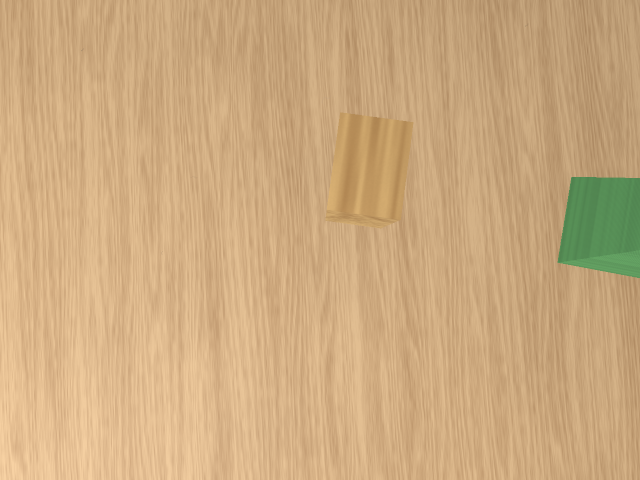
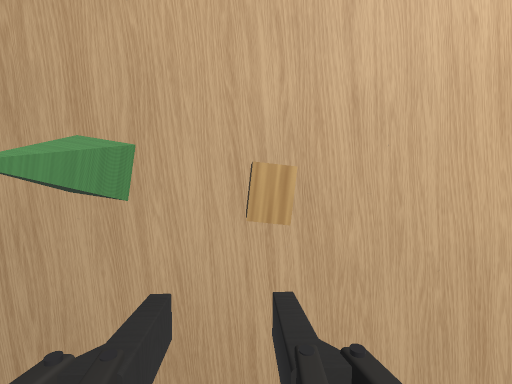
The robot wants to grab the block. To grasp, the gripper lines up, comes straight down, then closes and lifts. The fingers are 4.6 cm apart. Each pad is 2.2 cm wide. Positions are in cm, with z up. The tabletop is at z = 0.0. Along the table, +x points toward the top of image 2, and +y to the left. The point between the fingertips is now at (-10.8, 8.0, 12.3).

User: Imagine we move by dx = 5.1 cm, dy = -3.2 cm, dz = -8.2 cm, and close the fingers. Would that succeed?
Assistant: Yes.

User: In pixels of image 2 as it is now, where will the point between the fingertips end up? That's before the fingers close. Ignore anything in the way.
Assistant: (273, 193)
